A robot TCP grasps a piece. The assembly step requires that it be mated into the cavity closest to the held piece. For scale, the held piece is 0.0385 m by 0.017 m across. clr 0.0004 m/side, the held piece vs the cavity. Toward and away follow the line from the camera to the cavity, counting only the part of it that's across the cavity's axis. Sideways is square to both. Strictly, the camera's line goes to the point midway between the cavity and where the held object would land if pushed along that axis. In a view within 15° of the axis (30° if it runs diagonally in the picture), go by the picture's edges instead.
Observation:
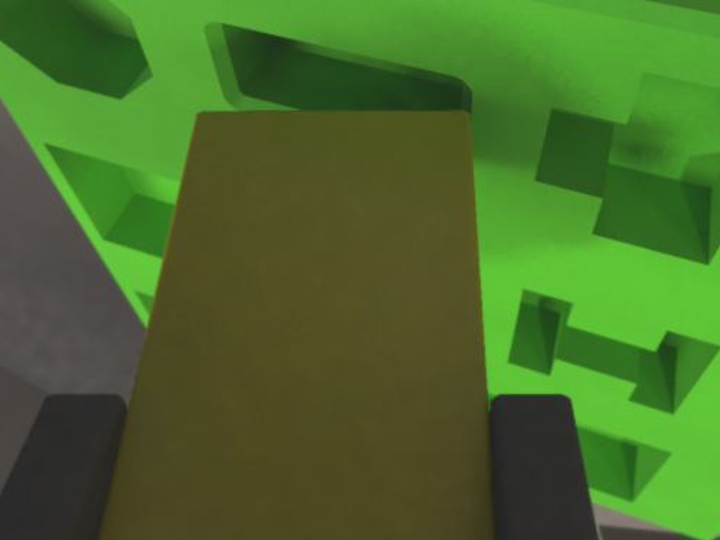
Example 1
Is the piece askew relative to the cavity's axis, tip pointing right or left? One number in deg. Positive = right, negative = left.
-18
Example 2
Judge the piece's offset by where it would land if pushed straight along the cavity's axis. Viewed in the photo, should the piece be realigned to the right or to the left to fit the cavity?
Left
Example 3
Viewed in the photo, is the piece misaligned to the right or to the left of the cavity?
Right
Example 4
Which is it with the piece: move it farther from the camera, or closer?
Move it farther from the camera, 1.3 mm.
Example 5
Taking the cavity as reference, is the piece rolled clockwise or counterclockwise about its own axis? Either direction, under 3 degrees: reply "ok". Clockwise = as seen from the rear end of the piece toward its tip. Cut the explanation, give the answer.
ok
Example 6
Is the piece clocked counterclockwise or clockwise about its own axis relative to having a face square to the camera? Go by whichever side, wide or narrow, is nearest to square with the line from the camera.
counterclockwise
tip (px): x=337, y=139
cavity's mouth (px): x=336, y=95
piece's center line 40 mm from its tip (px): x=314, y=442
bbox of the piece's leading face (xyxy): [202, 109, 464, 166]
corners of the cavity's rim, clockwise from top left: x=213, y=29, x=459, y=86, x=455, y=159, x=235, y=103
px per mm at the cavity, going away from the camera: 3.7
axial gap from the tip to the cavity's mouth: 8.0 mm
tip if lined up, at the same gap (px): x=316, y=134
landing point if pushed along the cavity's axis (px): x=356, y=100
